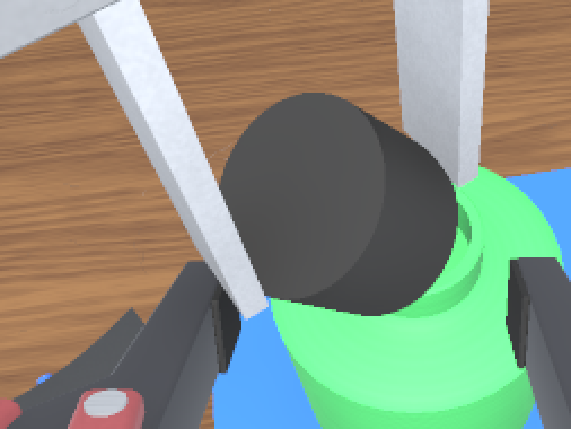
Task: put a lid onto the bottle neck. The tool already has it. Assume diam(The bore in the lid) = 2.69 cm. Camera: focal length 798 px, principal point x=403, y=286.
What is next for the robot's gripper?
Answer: Tilt the lid's back end 29° right and 16° away from the camera, pivoting on its leading end. Shift the lid 6.0 mm right and 3.4 mm away from the camera. Then push it straight on.
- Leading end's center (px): x=377, y=226
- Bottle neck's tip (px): x=413, y=231
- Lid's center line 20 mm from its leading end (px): x=304, y=198
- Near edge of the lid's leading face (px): x=397, y=311
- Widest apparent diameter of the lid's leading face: 182 px
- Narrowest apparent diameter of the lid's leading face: 149 px
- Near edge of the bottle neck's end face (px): x=419, y=291
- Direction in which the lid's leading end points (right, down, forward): [0.50, 0.14, 0.85]
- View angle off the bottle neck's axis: 32°
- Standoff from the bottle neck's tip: 8.3 mm
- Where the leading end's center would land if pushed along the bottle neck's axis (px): x=381, y=251
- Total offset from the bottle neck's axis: 6.9 mm
